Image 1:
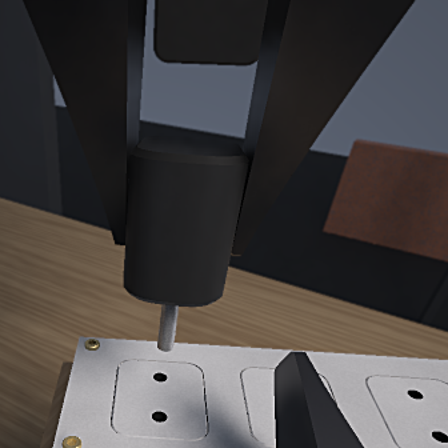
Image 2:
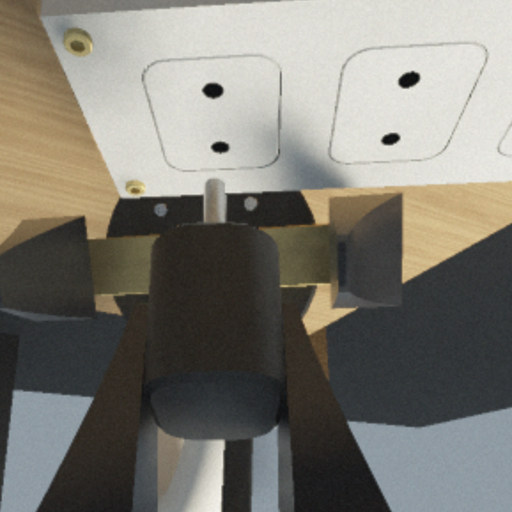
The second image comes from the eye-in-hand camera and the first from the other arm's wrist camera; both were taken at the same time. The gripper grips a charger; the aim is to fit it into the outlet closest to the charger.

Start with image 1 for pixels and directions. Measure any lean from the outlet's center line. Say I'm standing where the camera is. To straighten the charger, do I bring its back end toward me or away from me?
Toward
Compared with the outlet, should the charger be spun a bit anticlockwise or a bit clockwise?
anticlockwise
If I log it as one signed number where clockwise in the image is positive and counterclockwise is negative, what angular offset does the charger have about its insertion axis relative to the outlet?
4°
